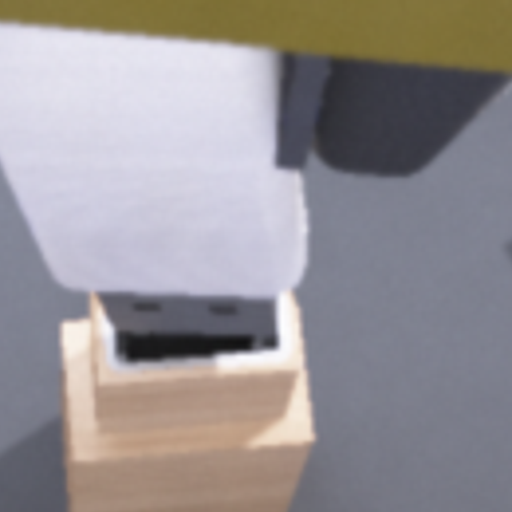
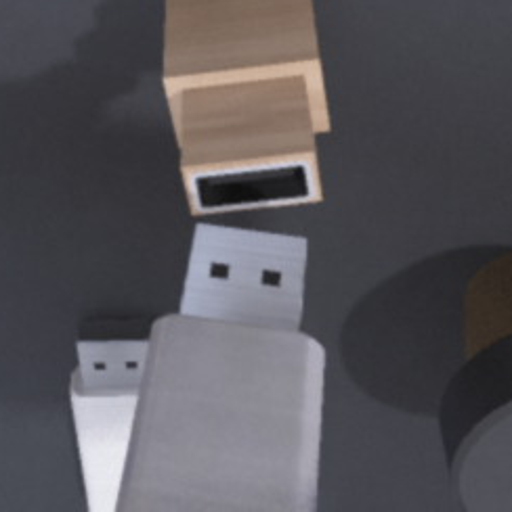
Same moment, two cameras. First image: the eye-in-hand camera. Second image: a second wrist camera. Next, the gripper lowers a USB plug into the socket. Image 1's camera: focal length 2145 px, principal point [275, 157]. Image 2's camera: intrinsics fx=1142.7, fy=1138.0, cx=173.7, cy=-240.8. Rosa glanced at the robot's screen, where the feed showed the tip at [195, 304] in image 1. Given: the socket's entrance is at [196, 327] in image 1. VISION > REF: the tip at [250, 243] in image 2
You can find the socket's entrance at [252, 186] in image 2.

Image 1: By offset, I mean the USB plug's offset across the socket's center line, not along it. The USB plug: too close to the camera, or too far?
Too close

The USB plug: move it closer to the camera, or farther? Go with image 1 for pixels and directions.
Farther

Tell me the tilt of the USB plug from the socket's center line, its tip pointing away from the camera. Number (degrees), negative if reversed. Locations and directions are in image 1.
3
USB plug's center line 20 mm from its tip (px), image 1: [165, 200]
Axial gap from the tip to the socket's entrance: 7.1 mm
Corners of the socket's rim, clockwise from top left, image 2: [194, 177], [304, 164], [309, 196], [201, 208]
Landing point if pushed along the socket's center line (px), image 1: [189, 337]
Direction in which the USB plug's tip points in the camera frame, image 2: [0.17, -0.46, 0.87]

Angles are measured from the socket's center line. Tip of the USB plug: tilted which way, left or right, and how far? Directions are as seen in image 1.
8° to the right

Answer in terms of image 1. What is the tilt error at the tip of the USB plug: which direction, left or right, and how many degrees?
Right, 8°

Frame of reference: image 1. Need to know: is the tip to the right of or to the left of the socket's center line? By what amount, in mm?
0.4 mm left

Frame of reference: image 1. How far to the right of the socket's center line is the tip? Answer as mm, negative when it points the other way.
-0.4

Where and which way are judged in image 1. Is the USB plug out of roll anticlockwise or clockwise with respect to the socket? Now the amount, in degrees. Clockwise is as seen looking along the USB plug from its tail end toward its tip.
10° clockwise
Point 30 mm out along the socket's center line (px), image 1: [224, 164]
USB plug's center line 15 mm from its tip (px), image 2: [233, 373]
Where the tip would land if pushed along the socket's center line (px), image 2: [248, 191]

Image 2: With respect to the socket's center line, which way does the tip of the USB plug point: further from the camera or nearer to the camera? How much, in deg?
1° nearer
